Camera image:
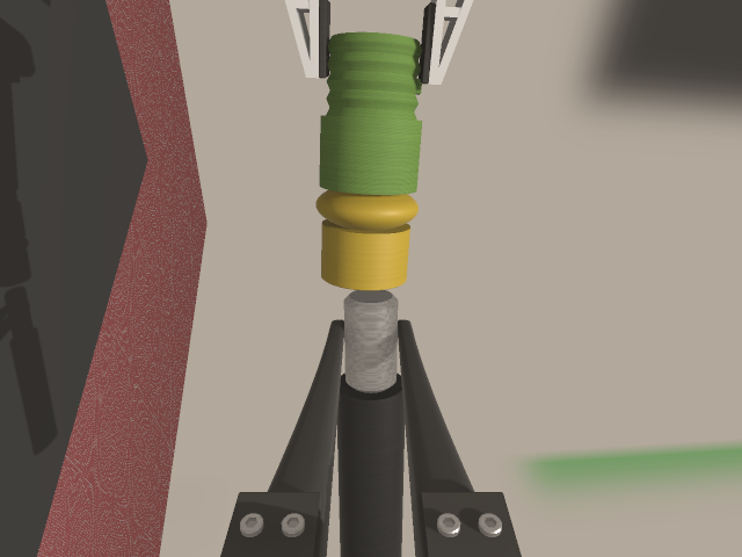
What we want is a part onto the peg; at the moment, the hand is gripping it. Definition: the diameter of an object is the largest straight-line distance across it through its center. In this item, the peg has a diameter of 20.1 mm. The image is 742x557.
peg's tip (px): [370, 295]
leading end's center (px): [363, 276]
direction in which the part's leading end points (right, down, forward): [-0.05, 0.95, 0.31]
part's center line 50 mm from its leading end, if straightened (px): [363, 137]
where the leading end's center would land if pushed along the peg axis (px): [363, 291]

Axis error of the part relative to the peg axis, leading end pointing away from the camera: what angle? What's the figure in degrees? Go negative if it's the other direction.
0

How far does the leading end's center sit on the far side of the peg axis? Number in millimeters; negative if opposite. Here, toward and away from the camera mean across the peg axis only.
4.4

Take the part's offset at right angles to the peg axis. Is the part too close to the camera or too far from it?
Too far

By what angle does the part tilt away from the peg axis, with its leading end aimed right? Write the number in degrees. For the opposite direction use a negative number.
-3

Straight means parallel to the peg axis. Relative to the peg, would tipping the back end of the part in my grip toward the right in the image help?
No
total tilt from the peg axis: 3°
